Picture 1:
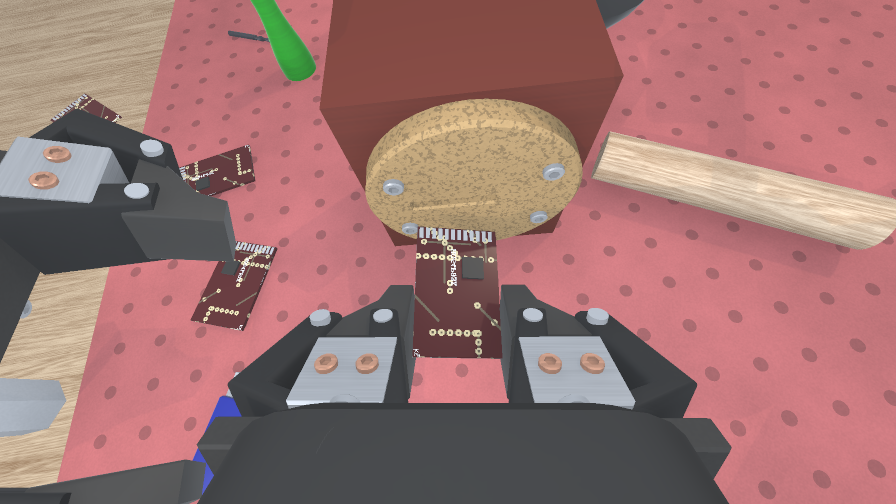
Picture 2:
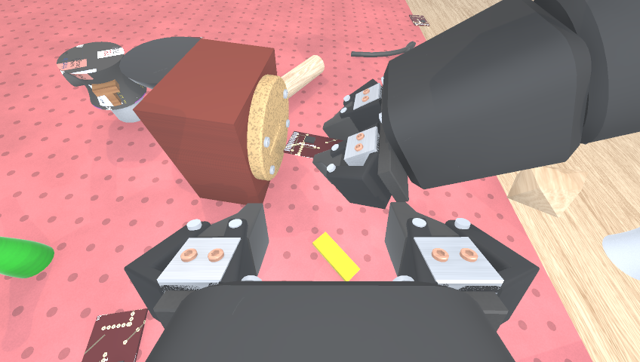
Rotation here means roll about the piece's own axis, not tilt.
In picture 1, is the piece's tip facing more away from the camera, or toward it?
Away

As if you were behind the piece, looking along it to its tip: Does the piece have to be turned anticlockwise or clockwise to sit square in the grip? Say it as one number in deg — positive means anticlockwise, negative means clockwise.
10.0

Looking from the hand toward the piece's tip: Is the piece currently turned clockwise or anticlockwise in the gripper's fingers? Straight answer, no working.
Clockwise

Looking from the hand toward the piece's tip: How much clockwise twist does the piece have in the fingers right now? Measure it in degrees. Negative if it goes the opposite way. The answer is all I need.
10.0
